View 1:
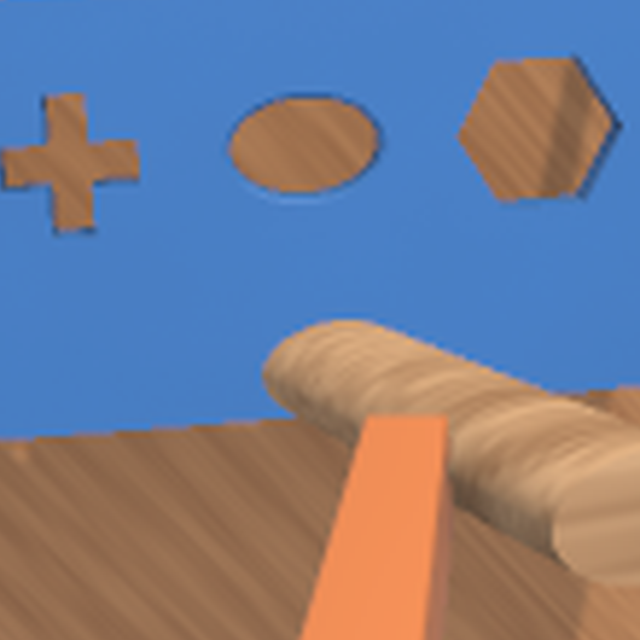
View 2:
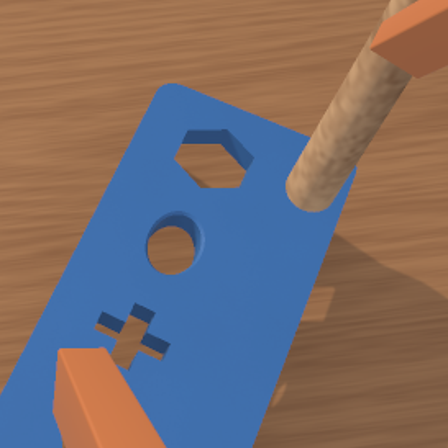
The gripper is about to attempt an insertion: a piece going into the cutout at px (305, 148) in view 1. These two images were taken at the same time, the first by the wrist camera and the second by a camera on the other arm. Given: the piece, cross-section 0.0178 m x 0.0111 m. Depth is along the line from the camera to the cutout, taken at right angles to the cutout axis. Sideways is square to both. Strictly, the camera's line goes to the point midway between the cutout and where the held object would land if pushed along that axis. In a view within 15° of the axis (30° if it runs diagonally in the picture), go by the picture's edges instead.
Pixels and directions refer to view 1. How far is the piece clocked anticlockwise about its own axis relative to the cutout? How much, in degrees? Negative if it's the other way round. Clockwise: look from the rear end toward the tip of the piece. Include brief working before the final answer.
Across its tip, its midline runs from (335,321) to (340,417)
Matched to the cutout, that would run from (334,321) to (341,417)
So it's rolled about 2° clockwise
Answer: -2
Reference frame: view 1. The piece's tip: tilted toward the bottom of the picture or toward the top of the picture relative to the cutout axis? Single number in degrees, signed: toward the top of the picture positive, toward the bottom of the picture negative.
-2
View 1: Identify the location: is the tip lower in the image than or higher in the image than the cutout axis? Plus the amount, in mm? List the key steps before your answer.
Tip at (337,369), cutout at (305,148)
Gap along the axis ≈ 44.8 mm
Pushed straight in, it lands at (314,297)
Its miss has a component of 148.9 px toward the bottom of the picture
Scale that way ≈ 7.34 px/mm
Offset = 148.9 / 7.34 = 20.3 mm
Answer: lower, 20.3 mm
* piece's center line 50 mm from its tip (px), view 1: (542,466)
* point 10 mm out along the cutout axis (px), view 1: (309,156)
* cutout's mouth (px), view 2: (175,242)
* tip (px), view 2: (310,188)
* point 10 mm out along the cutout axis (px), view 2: (185,225)
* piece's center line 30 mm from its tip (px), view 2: (371,87)
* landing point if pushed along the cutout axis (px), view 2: (246,275)
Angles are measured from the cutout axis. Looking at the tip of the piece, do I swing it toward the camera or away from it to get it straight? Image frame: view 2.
Away
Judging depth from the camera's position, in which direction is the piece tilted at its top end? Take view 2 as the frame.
Away from the camera's position
